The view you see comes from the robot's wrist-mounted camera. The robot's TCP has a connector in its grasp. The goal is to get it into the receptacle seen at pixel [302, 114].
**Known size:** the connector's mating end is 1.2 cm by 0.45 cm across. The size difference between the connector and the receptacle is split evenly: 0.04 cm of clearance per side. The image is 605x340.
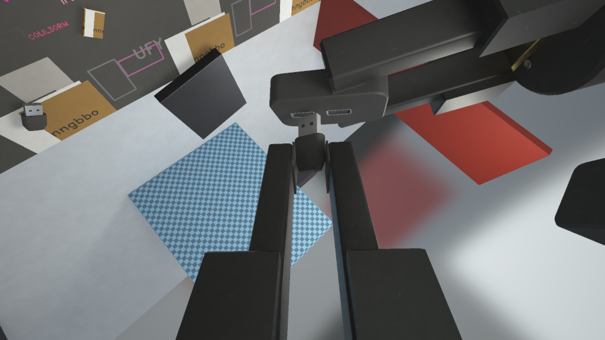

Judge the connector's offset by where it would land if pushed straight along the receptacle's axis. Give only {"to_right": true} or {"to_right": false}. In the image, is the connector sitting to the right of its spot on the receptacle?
{"to_right": true}

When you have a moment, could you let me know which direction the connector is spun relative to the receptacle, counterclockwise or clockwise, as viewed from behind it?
Counterclockwise

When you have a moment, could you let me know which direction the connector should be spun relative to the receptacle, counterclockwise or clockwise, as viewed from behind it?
Clockwise

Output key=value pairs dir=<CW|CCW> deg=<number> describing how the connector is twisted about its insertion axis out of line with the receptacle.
dir=CCW deg=19

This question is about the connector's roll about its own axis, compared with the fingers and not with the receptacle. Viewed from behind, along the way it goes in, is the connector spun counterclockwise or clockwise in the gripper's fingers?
counterclockwise

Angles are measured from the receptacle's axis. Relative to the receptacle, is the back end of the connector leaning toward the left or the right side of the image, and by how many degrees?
Toward the right side, 2 degrees

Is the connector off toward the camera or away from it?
toward
